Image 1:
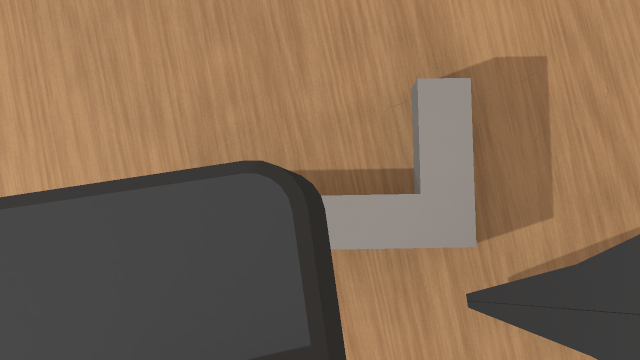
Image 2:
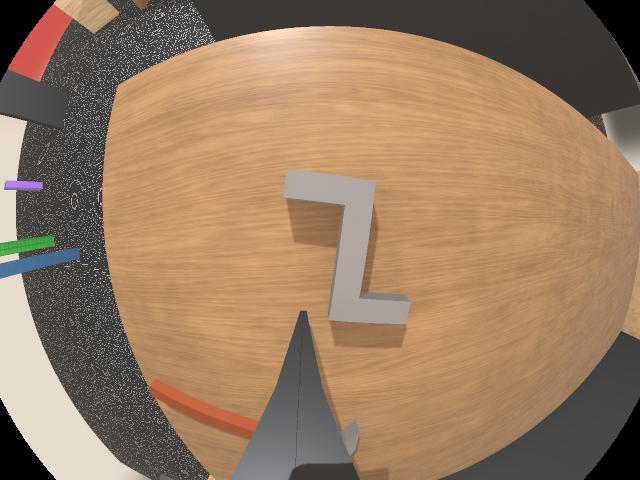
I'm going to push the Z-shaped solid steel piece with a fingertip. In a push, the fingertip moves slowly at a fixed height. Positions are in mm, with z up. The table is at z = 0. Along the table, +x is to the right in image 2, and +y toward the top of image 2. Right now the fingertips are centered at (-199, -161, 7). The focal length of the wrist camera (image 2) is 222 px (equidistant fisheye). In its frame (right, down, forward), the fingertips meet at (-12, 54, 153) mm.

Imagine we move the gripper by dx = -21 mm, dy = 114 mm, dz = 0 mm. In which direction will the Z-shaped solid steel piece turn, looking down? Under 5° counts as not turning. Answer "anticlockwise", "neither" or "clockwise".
neither

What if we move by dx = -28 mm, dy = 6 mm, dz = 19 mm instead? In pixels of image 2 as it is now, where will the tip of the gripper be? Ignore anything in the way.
(258, 317)
